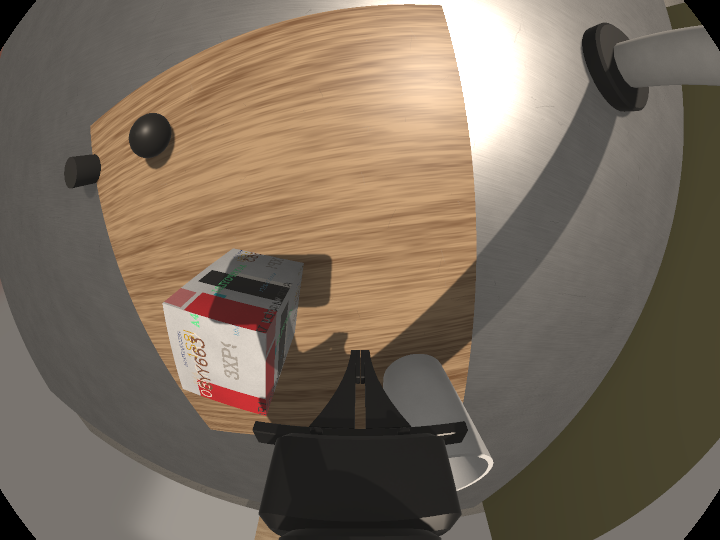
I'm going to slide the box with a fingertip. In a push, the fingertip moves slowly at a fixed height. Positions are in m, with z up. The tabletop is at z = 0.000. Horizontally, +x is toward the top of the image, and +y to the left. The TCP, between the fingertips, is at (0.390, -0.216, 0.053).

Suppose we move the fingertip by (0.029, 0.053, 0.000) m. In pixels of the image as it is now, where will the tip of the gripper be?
(264, 308)

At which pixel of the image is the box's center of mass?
(243, 322)

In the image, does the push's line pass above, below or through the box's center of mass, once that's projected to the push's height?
Above it

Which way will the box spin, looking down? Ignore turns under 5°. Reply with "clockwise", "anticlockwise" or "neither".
anticlockwise
